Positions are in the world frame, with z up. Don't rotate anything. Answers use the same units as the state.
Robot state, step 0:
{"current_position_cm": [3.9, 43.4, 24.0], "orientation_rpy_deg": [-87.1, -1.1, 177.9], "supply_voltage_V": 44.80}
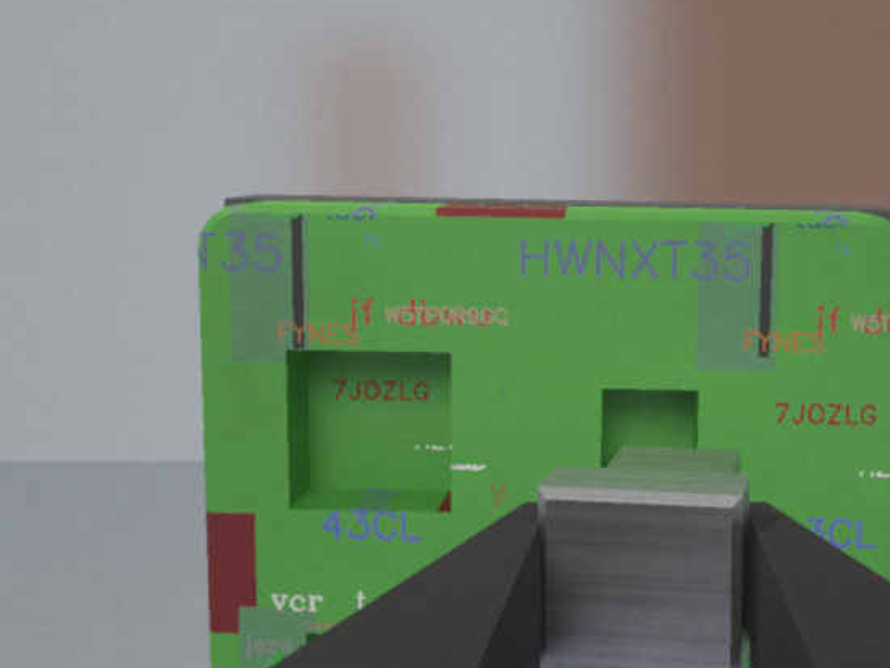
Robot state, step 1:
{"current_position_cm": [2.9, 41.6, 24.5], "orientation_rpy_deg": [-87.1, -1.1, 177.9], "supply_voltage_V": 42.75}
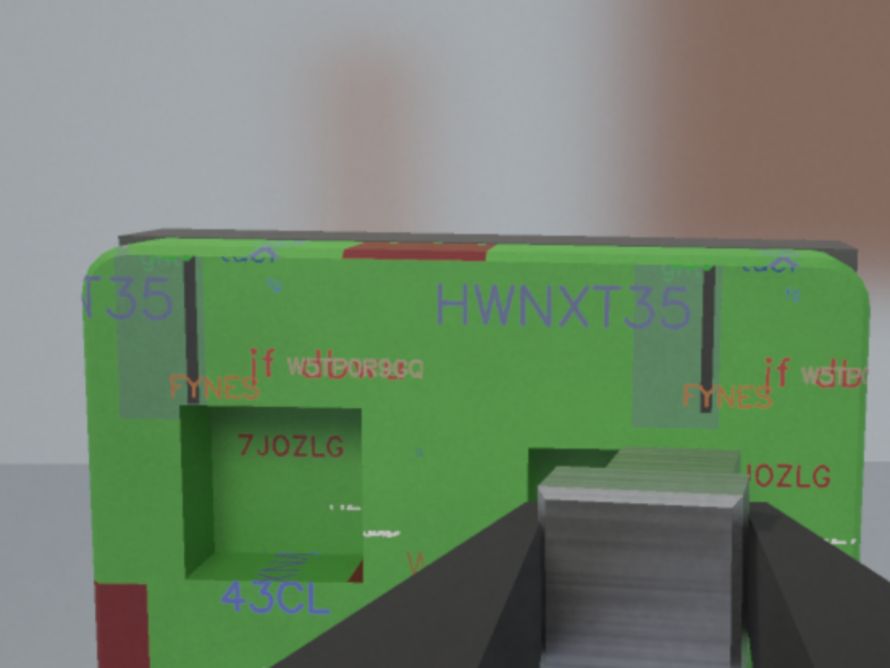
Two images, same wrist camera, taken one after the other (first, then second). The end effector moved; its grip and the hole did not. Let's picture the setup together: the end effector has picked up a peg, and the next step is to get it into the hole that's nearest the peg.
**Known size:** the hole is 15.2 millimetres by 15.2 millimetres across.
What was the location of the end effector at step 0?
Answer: [3.9, 43.4, 24.0]
